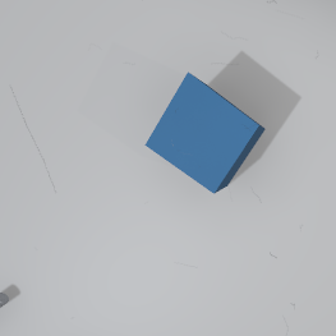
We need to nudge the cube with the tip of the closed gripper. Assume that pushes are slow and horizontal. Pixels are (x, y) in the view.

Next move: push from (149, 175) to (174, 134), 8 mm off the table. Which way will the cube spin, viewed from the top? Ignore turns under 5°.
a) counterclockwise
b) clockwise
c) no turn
b
